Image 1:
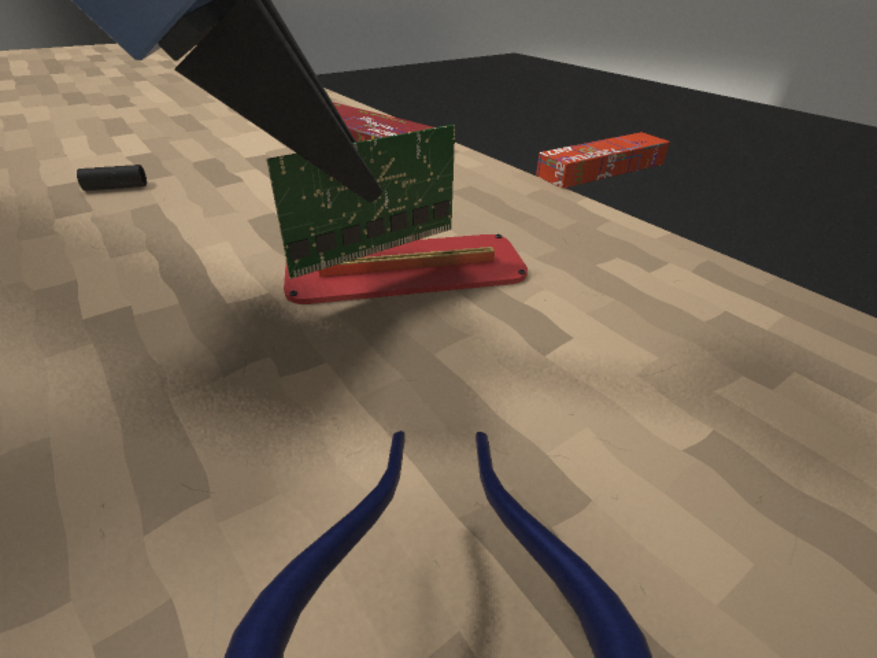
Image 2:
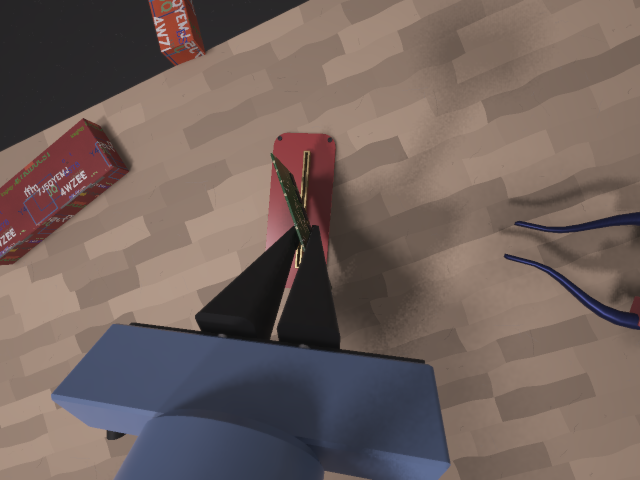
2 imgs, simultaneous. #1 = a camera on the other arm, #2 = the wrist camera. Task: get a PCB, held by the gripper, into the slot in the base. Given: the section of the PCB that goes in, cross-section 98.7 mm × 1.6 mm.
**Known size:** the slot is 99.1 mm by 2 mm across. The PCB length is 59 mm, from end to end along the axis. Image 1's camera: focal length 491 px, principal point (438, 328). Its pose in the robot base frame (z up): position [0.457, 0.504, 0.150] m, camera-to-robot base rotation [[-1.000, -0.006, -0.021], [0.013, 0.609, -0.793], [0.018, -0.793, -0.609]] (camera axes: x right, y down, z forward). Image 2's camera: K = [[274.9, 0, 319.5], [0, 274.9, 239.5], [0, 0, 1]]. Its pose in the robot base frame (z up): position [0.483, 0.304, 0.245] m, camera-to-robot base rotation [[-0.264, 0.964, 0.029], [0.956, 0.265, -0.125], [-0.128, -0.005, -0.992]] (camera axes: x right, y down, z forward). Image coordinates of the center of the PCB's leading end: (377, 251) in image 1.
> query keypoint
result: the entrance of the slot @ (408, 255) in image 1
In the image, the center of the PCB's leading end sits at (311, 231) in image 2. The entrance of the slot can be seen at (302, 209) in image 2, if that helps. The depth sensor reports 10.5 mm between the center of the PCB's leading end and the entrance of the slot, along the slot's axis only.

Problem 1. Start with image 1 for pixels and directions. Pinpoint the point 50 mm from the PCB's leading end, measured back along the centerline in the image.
(371, 158)
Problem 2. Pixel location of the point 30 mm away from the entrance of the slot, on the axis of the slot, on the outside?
(407, 206)
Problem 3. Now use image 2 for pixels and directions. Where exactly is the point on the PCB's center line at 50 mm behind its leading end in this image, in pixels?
(299, 228)
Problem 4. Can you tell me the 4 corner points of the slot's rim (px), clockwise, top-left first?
(305, 154), (307, 155), (299, 264), (296, 263)
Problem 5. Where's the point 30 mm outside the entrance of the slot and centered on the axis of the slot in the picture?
(294, 204)
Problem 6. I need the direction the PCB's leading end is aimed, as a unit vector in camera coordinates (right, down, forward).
[0.13, 0.01, 0.99]
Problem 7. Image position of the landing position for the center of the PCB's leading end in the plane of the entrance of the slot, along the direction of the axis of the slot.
(313, 231)
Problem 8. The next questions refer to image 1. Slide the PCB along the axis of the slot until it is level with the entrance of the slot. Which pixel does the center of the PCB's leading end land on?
(378, 268)
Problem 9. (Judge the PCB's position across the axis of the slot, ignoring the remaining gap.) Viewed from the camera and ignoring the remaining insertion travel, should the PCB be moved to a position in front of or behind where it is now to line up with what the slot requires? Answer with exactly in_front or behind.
behind
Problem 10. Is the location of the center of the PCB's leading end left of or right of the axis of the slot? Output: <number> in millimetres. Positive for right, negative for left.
-17
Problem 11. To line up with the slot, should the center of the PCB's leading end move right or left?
Right
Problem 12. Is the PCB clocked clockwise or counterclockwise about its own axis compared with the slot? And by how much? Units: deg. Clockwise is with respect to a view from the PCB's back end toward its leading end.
Counterclockwise, 23.8°
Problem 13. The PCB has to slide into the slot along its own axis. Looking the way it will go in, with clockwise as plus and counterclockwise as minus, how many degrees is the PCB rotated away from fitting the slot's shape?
-23.8°
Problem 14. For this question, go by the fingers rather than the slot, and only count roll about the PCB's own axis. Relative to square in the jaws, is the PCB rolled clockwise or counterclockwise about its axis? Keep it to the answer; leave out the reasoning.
Counterclockwise
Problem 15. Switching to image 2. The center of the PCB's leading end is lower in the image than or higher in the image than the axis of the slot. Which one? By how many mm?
Lower, 19 mm
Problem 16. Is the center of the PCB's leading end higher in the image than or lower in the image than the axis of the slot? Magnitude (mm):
Lower, 19 mm
